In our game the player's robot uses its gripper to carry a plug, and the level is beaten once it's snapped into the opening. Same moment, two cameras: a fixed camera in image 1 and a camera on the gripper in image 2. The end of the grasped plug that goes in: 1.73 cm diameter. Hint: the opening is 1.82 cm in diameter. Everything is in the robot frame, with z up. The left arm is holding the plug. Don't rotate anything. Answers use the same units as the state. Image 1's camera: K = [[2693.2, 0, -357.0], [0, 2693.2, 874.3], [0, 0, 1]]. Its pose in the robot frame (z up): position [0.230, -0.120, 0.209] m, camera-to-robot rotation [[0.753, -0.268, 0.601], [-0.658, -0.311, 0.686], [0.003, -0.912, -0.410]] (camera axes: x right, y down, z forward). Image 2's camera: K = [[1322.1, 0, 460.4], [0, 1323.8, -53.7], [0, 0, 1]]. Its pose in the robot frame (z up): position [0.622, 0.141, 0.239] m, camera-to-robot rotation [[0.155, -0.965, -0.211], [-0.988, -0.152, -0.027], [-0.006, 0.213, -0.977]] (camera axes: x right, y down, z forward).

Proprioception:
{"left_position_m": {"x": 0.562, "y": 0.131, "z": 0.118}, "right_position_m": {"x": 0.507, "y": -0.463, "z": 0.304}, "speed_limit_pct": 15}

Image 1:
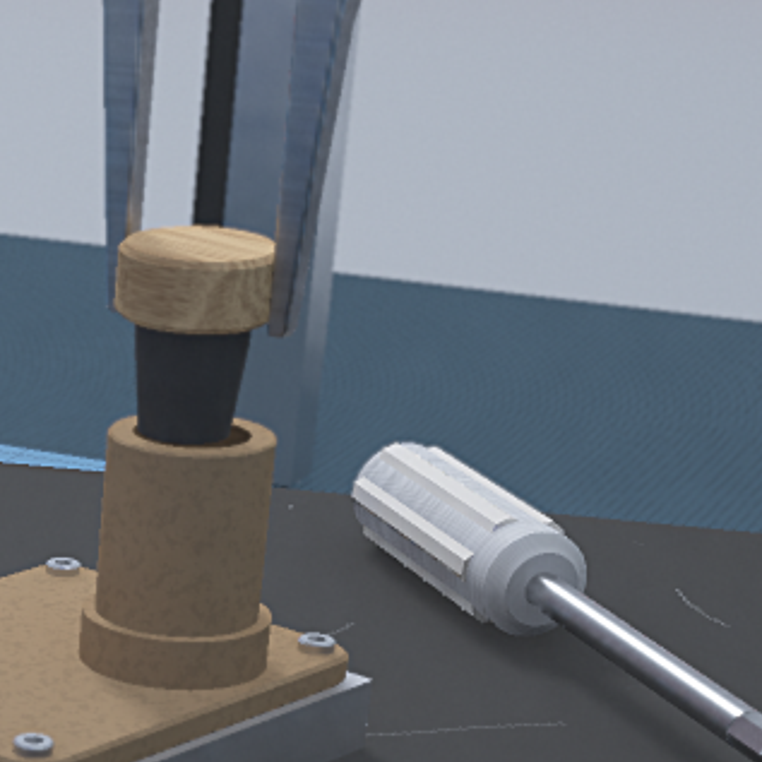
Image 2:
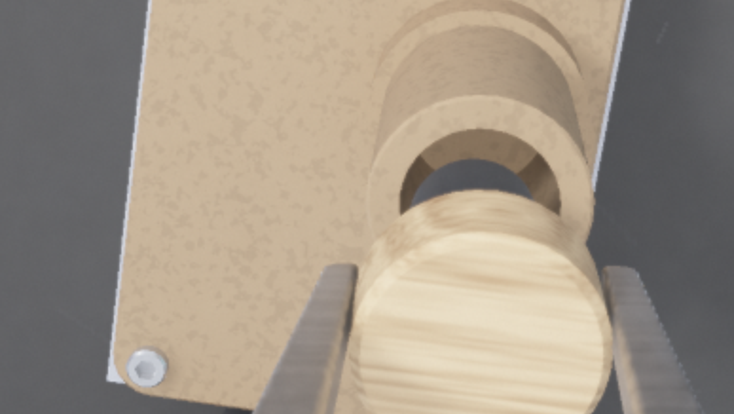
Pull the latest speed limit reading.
15%
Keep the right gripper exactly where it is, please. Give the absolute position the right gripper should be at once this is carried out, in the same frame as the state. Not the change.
{"x": 0.507, "y": -0.463, "z": 0.304}
